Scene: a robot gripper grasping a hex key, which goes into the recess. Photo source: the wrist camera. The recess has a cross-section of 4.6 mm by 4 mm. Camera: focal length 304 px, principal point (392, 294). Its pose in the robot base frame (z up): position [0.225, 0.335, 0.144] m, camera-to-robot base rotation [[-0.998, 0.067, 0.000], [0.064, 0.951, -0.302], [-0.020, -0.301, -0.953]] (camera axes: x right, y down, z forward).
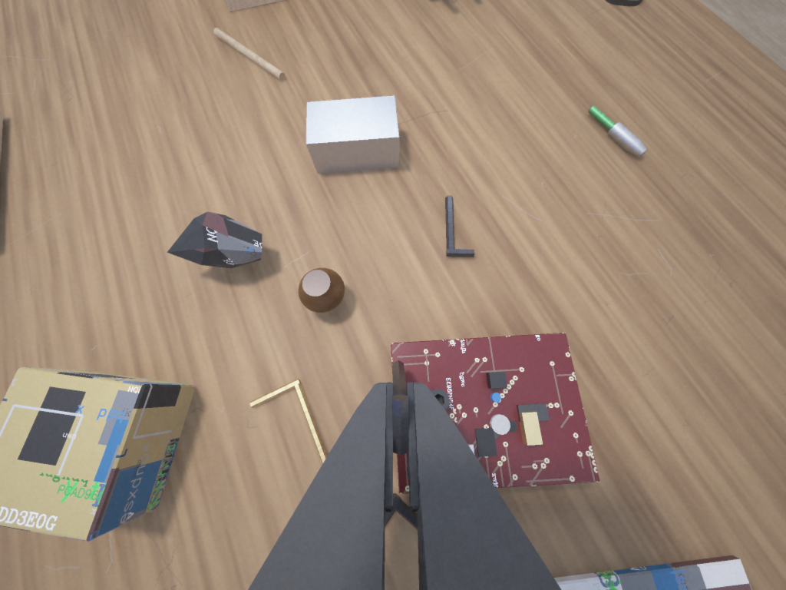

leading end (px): (398, 365)
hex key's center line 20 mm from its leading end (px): (399, 386)
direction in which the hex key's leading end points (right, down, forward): [0.00, -0.08, 1.00]
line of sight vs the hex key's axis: 17.5°
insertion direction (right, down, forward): [0.02, 0.30, 0.95]
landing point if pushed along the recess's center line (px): (398, 366)
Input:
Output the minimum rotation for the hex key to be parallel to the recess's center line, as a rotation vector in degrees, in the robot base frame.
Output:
[22, 0, 0]
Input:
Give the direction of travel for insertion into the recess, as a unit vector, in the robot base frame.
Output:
[0.00, 0.00, -1.00]
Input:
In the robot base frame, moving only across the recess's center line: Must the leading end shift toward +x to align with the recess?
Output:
no
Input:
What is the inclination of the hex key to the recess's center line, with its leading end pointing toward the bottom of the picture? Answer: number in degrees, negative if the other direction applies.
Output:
-21.9
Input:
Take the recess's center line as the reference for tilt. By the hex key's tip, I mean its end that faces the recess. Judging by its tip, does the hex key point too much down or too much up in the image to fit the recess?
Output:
up
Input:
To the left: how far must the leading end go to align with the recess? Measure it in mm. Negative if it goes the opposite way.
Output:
-14.4
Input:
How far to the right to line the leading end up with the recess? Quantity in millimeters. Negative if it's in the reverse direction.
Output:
14.4
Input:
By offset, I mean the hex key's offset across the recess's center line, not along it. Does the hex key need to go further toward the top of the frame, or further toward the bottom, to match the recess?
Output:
Further toward the bottom
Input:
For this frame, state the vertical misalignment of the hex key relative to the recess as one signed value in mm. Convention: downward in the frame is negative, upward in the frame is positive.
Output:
+11.8 mm
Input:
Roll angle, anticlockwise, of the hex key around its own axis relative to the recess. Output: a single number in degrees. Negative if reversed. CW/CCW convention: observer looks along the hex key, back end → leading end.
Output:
-3.5
